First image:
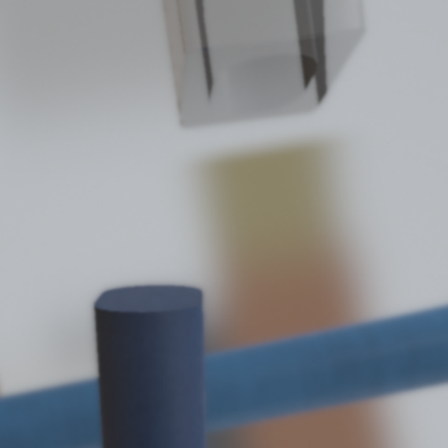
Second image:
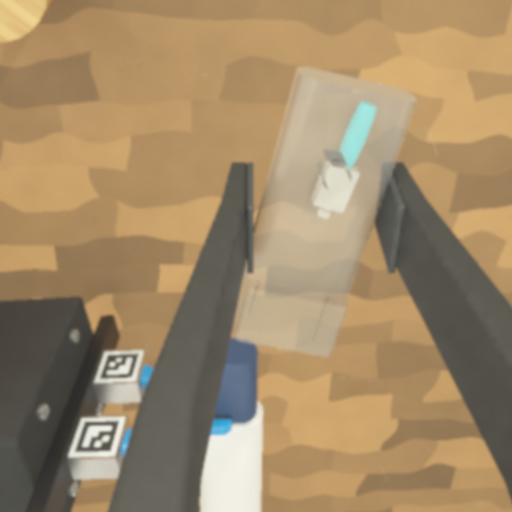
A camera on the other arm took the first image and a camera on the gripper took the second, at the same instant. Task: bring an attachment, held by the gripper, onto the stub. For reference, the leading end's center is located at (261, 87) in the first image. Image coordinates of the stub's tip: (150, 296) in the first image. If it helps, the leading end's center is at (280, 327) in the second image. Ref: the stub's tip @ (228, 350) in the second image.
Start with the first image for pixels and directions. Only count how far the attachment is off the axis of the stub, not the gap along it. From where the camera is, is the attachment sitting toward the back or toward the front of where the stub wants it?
back

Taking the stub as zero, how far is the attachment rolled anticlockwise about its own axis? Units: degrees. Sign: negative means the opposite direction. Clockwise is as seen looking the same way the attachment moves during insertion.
4

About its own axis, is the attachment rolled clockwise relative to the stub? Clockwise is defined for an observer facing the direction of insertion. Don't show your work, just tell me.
No

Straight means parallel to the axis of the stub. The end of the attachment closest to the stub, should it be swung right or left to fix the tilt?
It should be swung left.

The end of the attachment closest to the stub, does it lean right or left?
It leans right.

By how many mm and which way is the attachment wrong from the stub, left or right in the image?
13.4 mm right

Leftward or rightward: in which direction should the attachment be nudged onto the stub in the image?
Leftward

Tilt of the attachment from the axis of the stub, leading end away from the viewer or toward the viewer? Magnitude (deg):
13° toward

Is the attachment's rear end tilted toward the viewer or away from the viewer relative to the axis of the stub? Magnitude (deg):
13° away

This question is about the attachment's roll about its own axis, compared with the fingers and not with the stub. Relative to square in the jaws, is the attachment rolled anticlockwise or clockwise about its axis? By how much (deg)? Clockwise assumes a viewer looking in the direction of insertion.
1° anticlockwise
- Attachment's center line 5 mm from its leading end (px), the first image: (255, 45)
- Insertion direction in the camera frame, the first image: [0.01, 0.95, 0.31]
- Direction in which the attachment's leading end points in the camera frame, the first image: [0.14, 0.99, 0.10]
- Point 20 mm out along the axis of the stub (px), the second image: (227, 302)
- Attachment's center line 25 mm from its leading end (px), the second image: (304, 252)
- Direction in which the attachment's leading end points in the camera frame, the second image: [-0.23, 0.89, 0.39]
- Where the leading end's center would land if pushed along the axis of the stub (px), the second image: (278, 385)
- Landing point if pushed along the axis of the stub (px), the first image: (259, 275)
